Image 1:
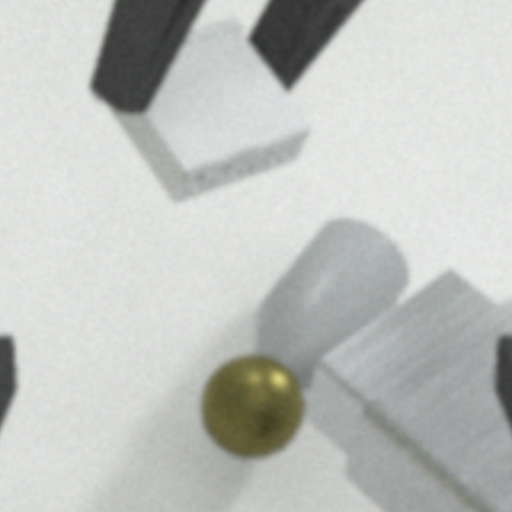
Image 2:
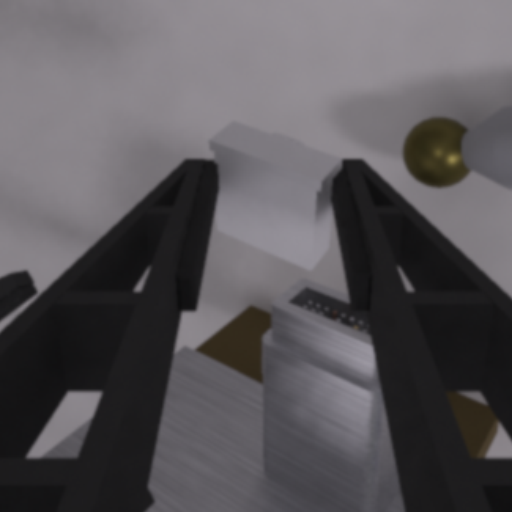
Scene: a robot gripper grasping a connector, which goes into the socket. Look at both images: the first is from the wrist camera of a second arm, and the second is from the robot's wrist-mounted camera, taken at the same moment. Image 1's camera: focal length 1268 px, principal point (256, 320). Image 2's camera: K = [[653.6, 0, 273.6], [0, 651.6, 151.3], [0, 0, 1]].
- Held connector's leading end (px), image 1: (245, 166)
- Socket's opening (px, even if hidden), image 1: (379, 342)
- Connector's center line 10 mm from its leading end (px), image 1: (202, 108)
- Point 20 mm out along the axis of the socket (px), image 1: (271, 251)
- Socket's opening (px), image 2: (336, 310)
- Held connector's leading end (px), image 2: (272, 240)
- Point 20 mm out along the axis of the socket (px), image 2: (340, 223)
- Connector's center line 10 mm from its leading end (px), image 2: (273, 196)
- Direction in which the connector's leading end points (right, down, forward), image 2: [-0.02, 0.82, 0.57]
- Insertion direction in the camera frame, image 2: [0.00, 0.93, 0.37]
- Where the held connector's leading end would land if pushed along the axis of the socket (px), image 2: (272, 344)
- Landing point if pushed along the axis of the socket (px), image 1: (376, 273)
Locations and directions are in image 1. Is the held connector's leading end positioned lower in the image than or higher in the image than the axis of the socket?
Higher
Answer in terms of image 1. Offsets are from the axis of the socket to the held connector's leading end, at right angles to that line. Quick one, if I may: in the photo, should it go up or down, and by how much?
Down, 6 mm
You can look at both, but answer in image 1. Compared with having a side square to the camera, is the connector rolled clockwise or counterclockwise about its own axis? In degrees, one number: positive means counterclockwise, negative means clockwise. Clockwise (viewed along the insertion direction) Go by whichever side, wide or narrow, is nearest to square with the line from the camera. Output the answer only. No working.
35
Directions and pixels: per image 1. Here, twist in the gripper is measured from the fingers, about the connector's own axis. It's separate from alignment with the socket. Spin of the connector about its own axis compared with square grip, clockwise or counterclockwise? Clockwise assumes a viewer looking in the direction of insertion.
Clockwise
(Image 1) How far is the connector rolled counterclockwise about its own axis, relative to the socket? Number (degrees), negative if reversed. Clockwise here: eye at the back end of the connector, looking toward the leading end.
4
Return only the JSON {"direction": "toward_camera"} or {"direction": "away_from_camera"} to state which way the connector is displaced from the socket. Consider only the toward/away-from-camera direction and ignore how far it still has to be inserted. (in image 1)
{"direction": "toward_camera"}
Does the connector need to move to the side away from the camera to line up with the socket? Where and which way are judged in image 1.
Yes
